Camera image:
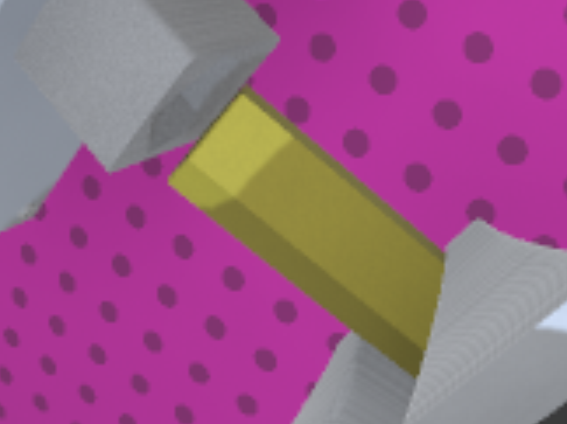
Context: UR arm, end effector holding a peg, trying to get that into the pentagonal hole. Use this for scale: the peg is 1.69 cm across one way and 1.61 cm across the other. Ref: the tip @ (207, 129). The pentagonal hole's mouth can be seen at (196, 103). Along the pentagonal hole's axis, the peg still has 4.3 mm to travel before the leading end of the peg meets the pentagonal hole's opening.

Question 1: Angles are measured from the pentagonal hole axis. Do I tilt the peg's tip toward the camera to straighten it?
No.

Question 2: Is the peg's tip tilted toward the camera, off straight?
Yes.

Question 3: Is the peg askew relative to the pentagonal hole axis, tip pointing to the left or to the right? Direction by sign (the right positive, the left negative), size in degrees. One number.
-9

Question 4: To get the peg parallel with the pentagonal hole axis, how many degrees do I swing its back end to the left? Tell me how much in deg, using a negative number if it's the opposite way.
9

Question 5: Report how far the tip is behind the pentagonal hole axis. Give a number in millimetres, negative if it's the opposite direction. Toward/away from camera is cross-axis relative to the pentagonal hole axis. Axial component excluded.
-2.0
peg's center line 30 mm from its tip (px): (379, 272)
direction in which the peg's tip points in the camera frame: [-0.74, -0.62, -0.28]
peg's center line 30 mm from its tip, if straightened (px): (363, 303)
